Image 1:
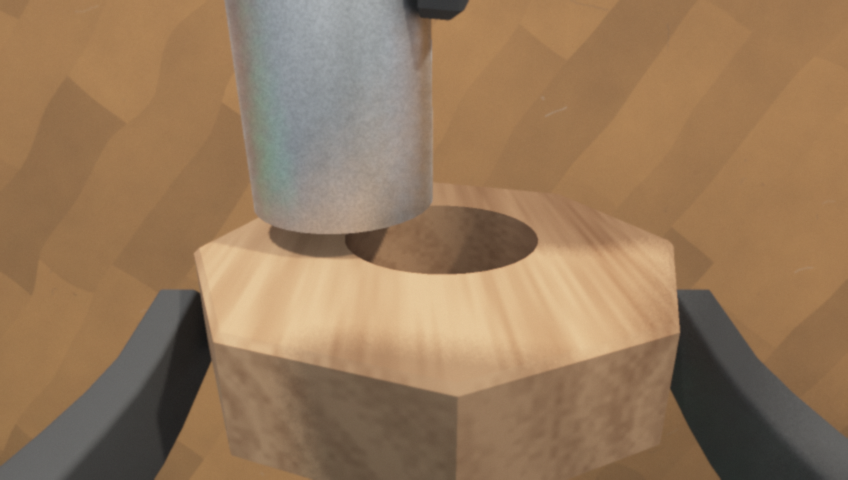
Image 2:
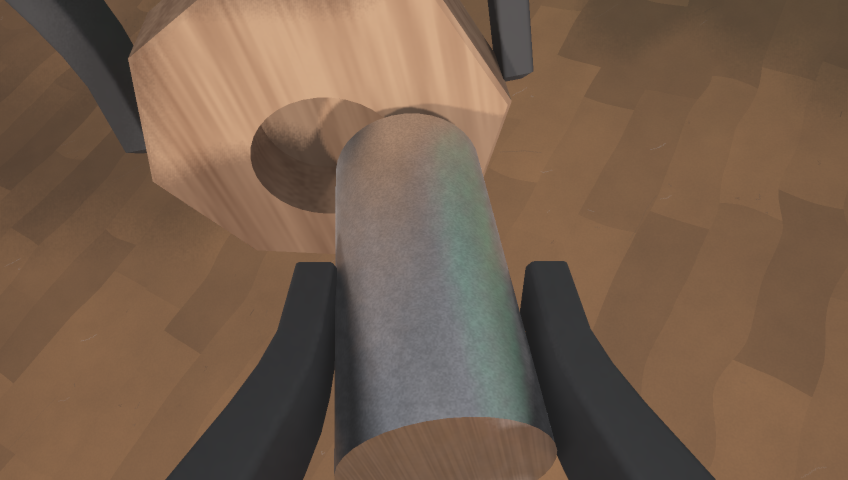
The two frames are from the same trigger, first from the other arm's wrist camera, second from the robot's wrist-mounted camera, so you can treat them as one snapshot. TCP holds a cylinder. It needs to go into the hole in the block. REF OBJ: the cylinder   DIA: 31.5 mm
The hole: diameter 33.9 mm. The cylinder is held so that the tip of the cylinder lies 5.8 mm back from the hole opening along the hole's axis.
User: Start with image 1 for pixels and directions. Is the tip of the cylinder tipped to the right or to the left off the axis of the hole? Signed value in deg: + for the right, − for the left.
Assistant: +1
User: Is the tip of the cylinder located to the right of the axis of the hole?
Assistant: No
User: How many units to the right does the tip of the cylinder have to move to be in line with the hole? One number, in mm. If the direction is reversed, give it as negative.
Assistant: +16.9
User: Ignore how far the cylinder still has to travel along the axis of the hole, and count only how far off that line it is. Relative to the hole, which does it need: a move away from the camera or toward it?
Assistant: toward
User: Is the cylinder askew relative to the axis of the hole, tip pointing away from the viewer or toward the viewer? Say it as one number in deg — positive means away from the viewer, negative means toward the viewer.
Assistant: +3
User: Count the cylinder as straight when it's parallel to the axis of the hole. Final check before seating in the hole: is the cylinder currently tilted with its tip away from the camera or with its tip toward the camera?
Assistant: It is tilted with its tip 3° away from the camera.
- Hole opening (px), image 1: (440, 234)
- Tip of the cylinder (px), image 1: (344, 198)
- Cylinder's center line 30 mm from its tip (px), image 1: (331, 19)
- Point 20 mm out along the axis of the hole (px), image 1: (441, 121)
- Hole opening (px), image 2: (328, 161)
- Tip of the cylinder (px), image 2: (408, 174)
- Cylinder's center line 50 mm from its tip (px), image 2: (434, 373)
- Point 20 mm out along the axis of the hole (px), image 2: (328, 227)
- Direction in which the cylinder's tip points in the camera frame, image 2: [-0.10, -0.72, 0.69]
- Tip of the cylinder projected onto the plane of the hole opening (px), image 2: (406, 157)
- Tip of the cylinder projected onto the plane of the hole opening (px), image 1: (346, 229)
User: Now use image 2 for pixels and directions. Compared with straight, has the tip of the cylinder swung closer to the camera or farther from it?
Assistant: farther
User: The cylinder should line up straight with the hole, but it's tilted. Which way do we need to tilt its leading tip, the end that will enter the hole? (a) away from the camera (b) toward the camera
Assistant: b
